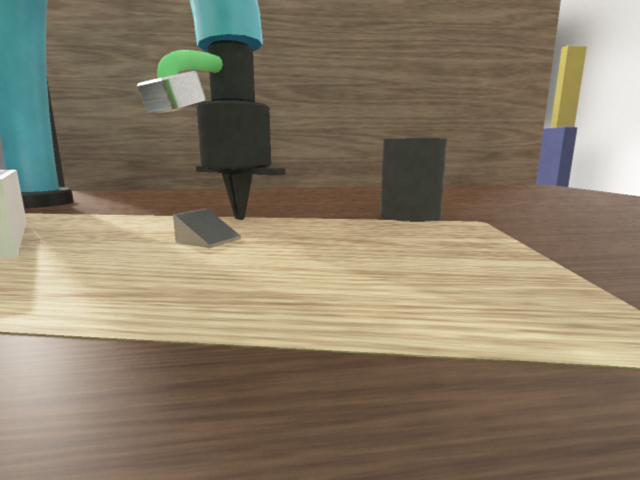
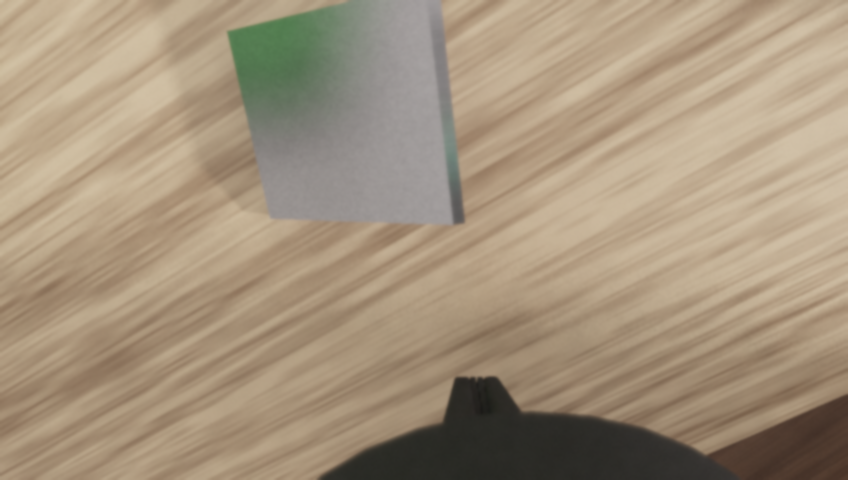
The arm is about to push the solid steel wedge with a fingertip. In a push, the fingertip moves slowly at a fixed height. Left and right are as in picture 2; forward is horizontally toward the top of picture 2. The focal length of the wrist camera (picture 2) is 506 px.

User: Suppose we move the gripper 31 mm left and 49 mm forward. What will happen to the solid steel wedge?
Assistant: It slides, and turns clockwise by about 20° (seen from above).
